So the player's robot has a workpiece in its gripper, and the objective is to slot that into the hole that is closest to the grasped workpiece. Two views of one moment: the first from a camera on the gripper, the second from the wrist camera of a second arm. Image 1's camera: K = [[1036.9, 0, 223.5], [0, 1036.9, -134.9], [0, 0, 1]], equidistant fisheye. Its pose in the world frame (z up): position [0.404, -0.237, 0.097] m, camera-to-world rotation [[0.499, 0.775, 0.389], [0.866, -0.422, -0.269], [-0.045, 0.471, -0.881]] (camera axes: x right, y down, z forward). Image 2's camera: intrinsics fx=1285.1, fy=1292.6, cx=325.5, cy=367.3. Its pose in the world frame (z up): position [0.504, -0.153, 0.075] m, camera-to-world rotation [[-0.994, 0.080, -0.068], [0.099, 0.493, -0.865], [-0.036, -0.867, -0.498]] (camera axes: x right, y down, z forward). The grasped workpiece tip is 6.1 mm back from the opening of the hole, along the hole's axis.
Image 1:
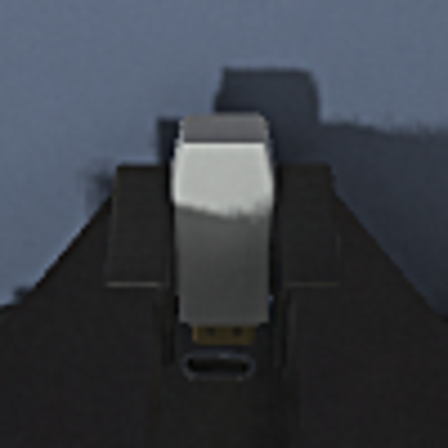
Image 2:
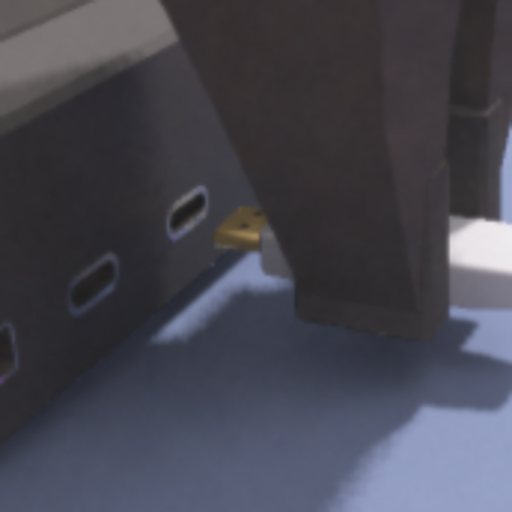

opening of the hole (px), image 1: (217,365)
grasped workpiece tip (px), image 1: (224,338)
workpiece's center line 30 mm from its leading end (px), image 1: (224,188)
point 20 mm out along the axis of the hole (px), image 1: (217,277)
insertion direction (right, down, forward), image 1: [0.00, 0.88, 0.47]
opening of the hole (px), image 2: (187,212)
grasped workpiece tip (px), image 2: (228,225)
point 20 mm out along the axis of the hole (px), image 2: (334,235)
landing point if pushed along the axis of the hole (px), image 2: (184,219)
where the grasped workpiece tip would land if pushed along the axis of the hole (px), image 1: (224,362)
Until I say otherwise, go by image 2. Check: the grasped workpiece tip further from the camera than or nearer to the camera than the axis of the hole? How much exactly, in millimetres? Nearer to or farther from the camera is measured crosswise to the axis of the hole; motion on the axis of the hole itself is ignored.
nearer, 1 mm
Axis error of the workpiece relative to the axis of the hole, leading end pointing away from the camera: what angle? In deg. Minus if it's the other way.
0
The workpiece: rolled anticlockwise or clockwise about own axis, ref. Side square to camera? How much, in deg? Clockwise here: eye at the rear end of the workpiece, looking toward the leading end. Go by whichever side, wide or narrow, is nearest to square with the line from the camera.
anticlockwise, 29 degrees
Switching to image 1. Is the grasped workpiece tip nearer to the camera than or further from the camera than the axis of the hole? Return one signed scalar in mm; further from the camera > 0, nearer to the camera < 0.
0
